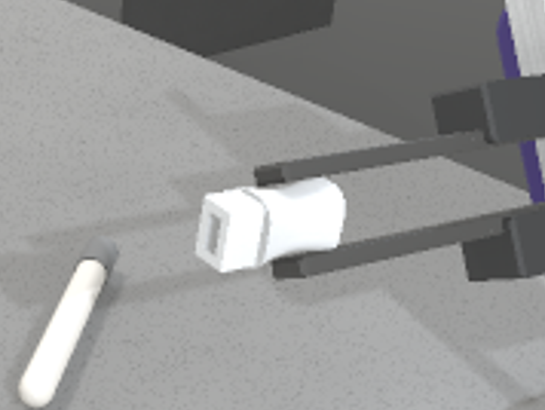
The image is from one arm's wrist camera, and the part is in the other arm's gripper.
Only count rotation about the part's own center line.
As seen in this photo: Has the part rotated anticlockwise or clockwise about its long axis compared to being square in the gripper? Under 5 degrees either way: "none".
clockwise
